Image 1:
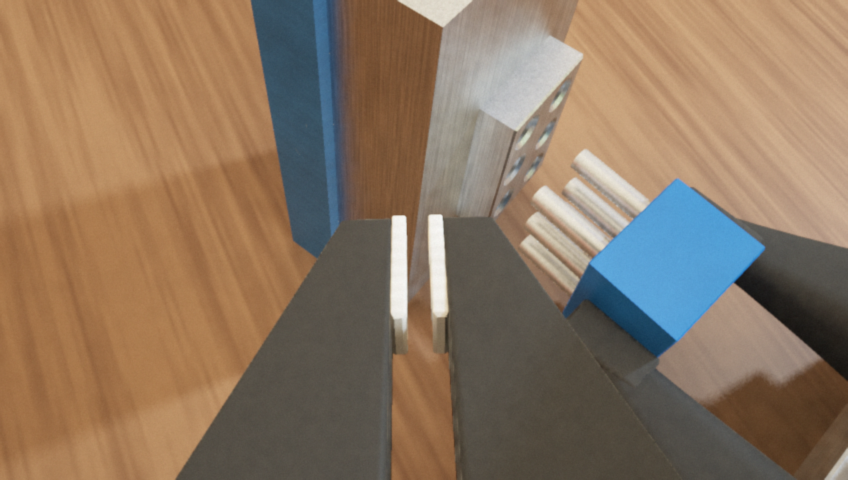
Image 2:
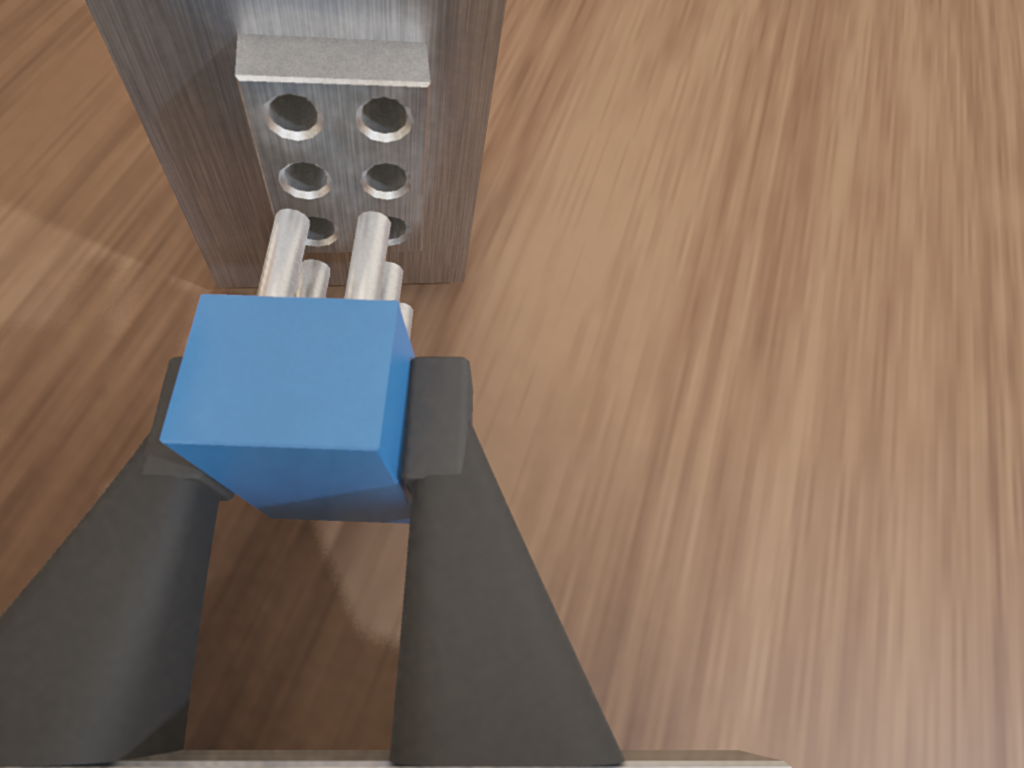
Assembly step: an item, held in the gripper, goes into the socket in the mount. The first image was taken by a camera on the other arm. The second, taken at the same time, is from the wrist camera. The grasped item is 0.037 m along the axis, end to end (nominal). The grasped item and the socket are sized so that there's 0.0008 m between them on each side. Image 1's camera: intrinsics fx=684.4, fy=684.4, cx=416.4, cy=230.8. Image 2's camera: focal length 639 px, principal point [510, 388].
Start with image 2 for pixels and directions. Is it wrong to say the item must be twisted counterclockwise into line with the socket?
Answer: Yes

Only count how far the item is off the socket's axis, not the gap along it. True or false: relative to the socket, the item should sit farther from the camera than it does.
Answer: False

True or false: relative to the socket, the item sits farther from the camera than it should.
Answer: True

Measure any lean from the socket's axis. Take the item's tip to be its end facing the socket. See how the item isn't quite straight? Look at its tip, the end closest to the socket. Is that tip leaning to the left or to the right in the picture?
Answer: Right

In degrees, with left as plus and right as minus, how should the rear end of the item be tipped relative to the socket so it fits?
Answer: -10°

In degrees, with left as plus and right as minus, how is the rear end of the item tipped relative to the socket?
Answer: +10°
